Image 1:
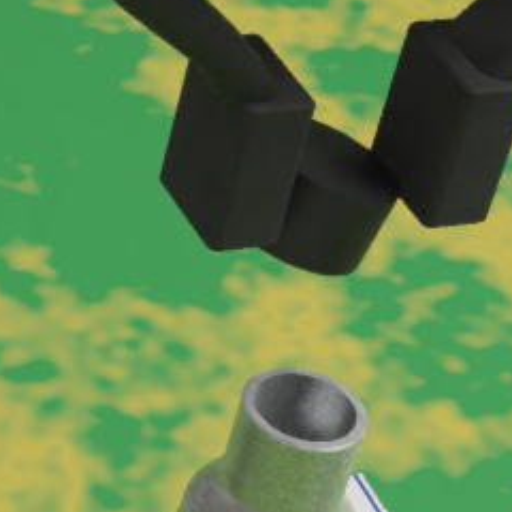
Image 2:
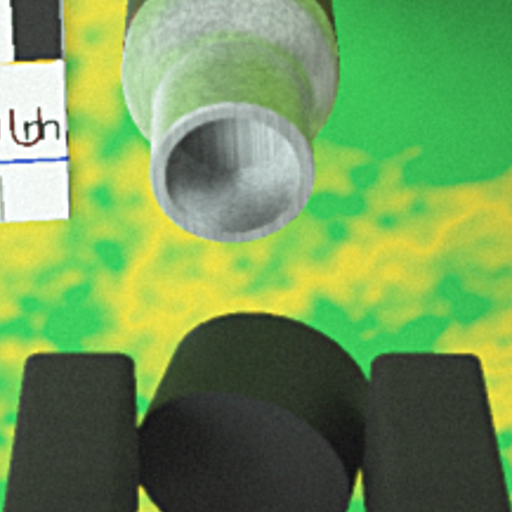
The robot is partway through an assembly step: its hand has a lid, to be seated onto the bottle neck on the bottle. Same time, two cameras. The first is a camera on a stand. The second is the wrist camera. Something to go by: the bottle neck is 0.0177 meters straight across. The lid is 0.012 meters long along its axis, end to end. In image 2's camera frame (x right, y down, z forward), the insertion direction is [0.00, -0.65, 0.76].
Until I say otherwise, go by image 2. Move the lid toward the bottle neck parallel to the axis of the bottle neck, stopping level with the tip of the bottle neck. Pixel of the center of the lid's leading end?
(265, 255)

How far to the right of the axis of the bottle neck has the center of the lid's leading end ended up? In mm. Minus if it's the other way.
+3.3

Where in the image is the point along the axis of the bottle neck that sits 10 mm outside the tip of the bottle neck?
(233, 231)

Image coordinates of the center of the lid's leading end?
(271, 394)

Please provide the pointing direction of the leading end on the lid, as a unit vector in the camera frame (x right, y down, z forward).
[0.27, -0.64, 0.72]

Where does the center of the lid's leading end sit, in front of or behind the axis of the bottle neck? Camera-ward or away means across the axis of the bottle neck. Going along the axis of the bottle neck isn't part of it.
Behind

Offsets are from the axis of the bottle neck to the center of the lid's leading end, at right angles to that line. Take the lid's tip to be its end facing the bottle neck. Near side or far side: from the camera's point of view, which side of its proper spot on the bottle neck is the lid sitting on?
Far side

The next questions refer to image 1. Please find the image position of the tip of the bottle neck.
(305, 407)

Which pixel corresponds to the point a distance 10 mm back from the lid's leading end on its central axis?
(322, 169)

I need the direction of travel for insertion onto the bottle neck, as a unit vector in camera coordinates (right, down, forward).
[-0.14, 0.77, 0.62]

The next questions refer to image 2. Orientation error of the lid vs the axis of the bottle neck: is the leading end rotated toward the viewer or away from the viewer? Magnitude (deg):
0 degrees

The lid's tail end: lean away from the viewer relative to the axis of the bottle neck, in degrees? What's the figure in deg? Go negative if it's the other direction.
0

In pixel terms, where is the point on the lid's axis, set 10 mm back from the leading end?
(245, 463)

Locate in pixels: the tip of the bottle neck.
(232, 177)

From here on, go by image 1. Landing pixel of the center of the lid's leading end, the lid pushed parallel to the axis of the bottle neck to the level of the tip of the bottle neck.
(248, 363)

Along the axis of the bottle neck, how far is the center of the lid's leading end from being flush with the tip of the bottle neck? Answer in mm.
23.2 mm

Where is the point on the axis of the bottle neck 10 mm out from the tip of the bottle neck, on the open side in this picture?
(322, 351)

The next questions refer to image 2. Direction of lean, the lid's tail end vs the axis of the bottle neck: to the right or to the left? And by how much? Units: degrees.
Left, 16 degrees

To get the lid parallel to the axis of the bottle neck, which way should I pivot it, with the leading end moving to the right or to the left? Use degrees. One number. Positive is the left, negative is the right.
+16

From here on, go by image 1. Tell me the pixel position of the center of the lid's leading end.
(287, 230)

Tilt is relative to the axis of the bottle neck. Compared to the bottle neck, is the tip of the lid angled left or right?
Left.

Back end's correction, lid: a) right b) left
b

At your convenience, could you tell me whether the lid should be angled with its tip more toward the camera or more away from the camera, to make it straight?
Away
